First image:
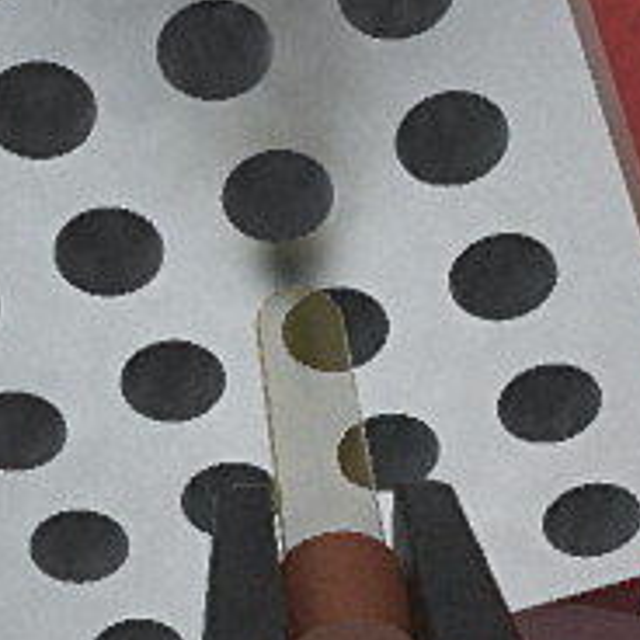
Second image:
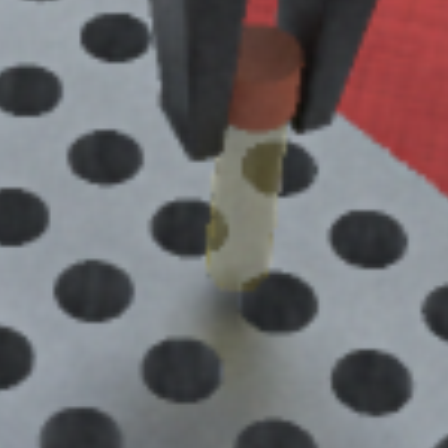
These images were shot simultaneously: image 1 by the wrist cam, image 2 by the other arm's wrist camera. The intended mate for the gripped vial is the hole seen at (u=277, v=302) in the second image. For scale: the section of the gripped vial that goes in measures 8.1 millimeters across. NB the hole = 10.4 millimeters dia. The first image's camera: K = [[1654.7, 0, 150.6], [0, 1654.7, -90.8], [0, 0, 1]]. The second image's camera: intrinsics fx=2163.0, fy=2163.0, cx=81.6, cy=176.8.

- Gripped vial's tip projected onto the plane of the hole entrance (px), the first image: (295, 294)
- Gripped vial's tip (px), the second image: (237, 269)
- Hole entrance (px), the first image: (335, 330)
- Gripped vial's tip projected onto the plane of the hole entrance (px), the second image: (235, 285)
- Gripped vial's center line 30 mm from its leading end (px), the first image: (337, 571)
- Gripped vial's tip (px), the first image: (298, 316)
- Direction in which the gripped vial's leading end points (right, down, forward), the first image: [-0.02, -0.43, 0.90]
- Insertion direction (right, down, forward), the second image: [-0.01, 0.68, 0.74]
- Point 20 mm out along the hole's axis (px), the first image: (363, 485)

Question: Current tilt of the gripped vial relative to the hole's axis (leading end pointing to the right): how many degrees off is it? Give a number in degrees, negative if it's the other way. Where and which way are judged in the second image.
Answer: 0

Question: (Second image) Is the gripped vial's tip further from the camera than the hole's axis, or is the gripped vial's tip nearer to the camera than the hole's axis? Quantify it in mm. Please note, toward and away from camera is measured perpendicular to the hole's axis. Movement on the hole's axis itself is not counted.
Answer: Further, 1.9 mm

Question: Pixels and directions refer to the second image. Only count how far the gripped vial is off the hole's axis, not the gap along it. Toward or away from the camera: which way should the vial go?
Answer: Toward the camera
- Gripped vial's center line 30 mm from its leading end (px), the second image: (254, 105)
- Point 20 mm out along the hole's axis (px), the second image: (291, 198)

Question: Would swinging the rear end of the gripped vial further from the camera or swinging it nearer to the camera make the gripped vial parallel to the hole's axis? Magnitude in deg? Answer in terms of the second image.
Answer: 0°

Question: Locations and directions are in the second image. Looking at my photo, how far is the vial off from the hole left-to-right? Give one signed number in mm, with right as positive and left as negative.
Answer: -5.6 mm
